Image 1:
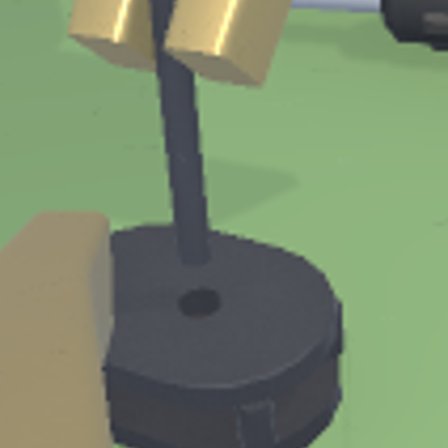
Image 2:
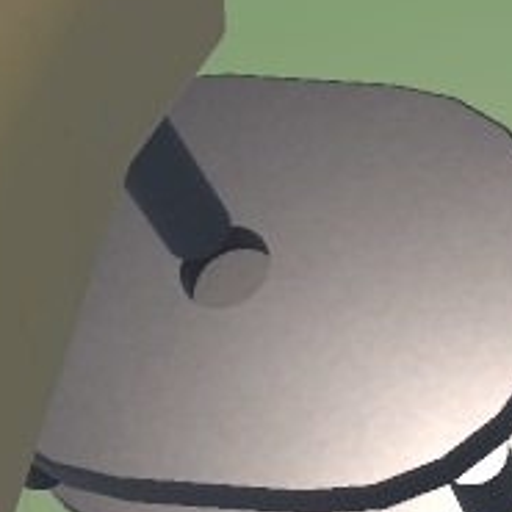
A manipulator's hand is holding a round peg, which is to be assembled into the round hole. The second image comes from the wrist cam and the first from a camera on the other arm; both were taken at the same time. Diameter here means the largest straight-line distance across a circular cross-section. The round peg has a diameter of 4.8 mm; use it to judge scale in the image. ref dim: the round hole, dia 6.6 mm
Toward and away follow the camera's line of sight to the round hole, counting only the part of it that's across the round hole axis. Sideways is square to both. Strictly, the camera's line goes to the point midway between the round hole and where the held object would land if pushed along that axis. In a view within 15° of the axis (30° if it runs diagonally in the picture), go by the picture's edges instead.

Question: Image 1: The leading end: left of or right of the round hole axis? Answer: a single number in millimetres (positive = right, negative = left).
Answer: 0.3
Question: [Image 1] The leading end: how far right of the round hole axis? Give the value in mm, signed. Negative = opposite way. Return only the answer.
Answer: 0.3
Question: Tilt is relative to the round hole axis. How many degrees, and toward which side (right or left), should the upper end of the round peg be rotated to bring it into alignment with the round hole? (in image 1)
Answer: 1.9° to the left
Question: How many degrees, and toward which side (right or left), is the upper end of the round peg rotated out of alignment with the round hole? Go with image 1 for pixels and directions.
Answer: 1.9° to the right
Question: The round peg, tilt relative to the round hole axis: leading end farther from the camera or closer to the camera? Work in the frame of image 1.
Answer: Farther
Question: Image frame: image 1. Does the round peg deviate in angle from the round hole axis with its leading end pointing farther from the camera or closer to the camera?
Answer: Farther
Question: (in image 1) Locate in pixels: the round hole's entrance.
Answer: (200, 303)
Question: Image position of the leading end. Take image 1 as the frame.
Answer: (194, 256)
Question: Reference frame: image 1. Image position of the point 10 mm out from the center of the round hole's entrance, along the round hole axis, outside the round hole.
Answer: (191, 246)
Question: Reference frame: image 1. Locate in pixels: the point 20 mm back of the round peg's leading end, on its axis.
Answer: (182, 138)
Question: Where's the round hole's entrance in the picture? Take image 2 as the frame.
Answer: (225, 266)
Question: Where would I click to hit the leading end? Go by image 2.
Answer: (197, 229)
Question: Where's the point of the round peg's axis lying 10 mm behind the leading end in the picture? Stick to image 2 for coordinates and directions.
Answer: (152, 162)
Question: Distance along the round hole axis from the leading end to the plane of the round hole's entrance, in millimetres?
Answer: 7.9 mm
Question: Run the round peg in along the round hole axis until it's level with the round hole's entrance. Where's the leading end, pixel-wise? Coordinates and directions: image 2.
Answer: (224, 275)
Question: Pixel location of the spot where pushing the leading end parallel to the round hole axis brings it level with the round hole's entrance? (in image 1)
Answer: (201, 299)
